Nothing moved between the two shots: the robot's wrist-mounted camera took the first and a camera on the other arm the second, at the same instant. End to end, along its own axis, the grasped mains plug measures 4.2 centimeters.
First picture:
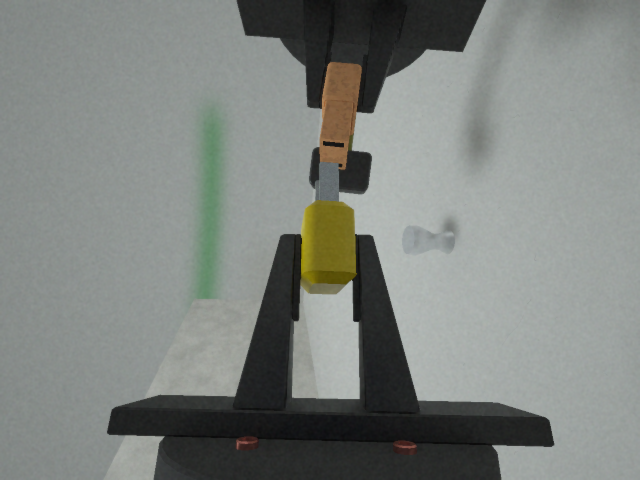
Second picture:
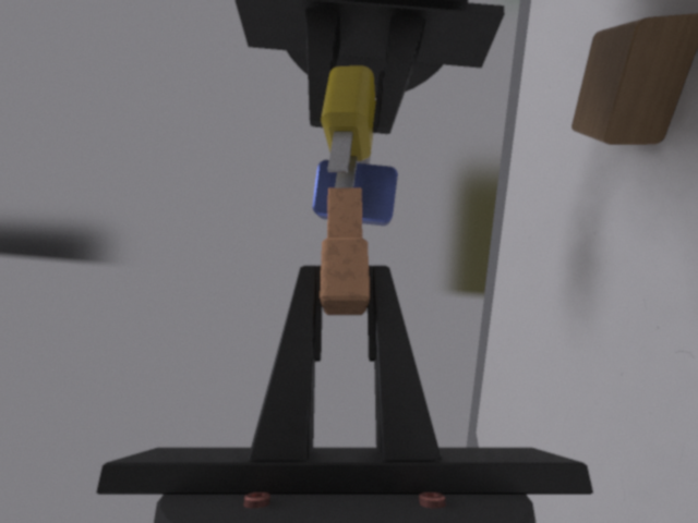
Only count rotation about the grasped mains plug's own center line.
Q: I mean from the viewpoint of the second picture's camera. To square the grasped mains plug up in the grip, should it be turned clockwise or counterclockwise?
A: Clockwise
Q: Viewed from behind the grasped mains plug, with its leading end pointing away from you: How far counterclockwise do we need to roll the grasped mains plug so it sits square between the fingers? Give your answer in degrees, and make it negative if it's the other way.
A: 8.0
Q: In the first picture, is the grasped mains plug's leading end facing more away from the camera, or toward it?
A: Away
